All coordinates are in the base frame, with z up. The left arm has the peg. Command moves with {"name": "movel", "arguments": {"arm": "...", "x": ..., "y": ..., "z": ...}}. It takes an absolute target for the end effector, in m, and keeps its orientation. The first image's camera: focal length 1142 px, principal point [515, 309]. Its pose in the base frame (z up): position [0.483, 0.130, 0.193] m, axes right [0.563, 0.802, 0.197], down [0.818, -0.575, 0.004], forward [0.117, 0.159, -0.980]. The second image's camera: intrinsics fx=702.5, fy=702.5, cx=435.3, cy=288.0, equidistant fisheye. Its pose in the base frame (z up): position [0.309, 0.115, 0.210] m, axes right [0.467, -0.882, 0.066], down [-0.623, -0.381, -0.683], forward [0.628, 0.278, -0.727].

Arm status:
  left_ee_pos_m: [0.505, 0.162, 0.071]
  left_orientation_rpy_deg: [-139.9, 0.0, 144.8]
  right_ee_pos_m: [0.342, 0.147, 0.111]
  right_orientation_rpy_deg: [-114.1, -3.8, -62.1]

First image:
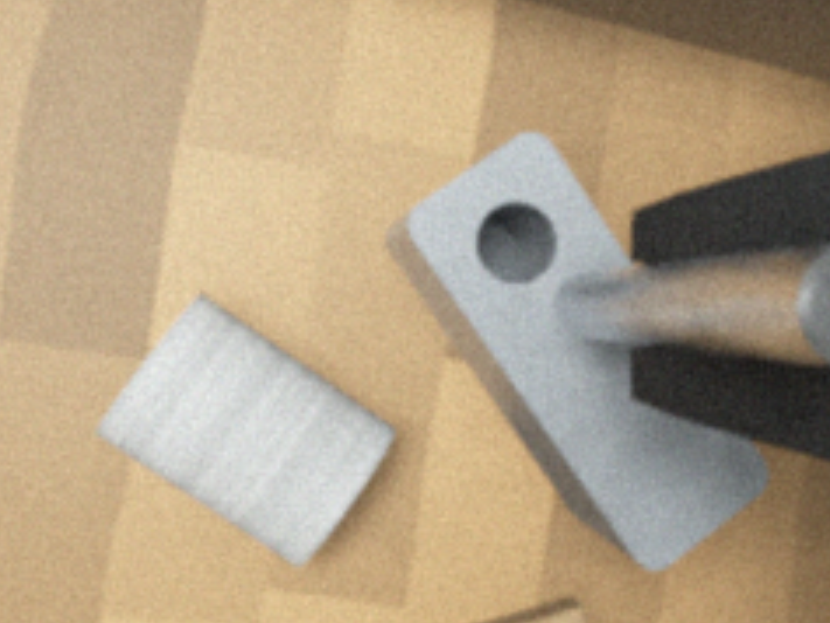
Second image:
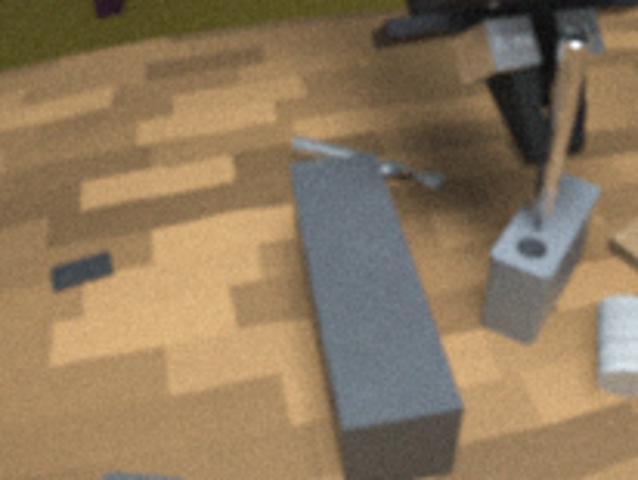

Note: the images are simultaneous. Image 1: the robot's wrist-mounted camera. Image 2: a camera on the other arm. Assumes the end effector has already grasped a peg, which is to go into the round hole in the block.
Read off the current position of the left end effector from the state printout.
[0.505, 0.162, 0.071]
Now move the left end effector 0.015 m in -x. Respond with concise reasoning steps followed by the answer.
Now at [0.505, 0.162, 0.071]
Move by [-0.015, 0.000, 0.000]
x: 0.505 - 0.015 = 0.490
y: 0.162 + 0.000 = 0.162
z: 0.071 + 0.000 = 0.071
Answer: {"name": "movel", "arguments": {"arm": "left", "x": 0.490, "y": 0.162, "z": 0.071}}
